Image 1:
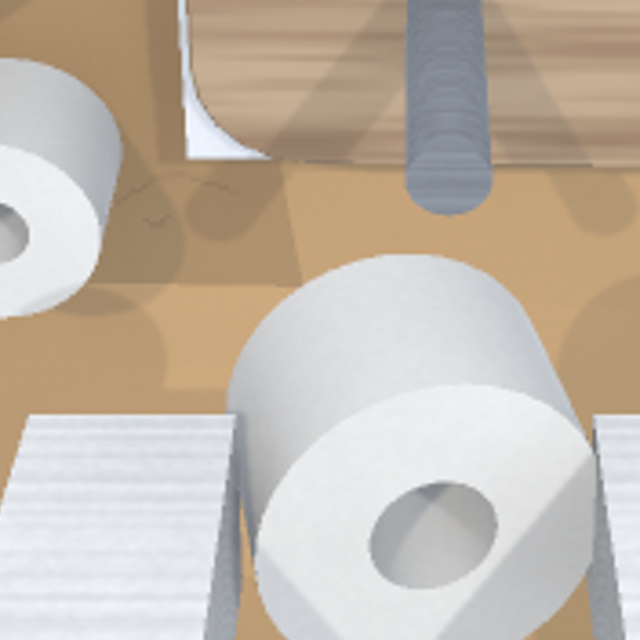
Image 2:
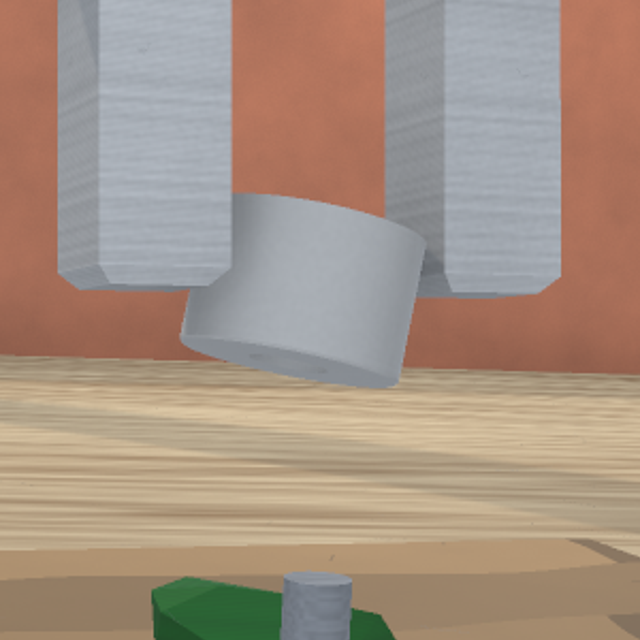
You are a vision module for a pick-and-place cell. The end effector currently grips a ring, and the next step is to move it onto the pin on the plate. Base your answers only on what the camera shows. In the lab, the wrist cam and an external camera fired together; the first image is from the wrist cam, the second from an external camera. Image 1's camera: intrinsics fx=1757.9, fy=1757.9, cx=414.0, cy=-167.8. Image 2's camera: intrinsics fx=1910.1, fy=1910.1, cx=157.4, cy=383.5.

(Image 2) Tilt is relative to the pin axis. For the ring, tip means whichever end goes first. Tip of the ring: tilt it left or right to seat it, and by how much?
Right by 8.5°
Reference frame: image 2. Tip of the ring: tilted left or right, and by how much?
Left by 8.5°
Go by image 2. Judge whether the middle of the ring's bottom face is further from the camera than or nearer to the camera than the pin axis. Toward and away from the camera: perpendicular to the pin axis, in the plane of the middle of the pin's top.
nearer
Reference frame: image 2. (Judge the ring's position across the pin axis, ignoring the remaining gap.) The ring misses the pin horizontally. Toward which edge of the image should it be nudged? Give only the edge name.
right
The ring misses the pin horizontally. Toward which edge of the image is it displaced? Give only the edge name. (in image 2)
left
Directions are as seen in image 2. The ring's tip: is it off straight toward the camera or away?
Toward, by 12.1°.
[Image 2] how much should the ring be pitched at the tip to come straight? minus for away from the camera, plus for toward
-12.1°
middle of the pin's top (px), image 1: (449, 181)
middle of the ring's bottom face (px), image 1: (385, 390)
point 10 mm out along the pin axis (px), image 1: (451, 262)
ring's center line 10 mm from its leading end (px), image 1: (416, 484)
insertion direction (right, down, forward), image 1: [0.00, -0.46, 0.89]
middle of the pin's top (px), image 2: (318, 578)
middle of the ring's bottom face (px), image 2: (288, 363)
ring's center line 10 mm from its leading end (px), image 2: (307, 270)
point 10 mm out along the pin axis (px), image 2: (322, 485)
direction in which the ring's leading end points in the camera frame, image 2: [-0.21, 0.97, -0.09]
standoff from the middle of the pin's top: 0.0229 m
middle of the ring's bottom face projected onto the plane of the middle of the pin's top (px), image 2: (277, 580)
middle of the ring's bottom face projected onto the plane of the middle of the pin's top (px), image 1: (389, 186)
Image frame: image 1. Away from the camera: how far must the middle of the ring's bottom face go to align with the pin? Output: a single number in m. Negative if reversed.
-0.0006
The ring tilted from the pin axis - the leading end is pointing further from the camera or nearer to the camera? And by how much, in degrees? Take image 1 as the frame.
further, 7.4 degrees
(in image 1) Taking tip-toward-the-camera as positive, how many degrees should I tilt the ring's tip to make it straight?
7.4 degrees
